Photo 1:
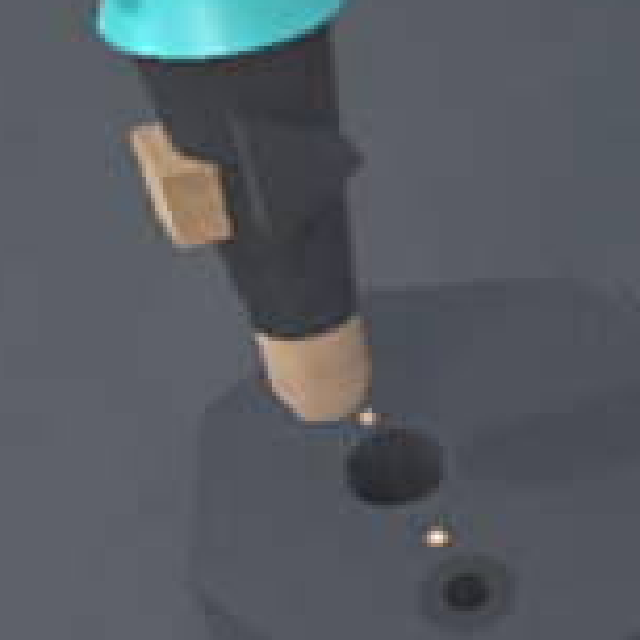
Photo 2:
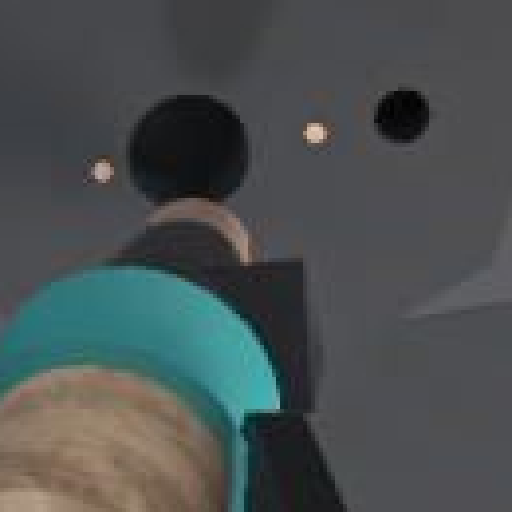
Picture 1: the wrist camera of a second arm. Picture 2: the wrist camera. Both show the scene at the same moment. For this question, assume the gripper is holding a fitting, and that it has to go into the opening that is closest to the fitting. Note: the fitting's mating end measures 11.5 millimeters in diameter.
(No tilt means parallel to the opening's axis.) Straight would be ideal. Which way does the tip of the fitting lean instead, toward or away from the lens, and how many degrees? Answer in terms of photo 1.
Toward the lens, 13°
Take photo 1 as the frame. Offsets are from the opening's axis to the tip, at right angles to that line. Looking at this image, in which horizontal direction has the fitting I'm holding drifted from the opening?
To the left.
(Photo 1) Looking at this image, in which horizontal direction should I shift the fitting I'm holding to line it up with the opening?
To the right.
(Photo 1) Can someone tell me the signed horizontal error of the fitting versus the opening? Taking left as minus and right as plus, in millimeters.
-5.5 mm
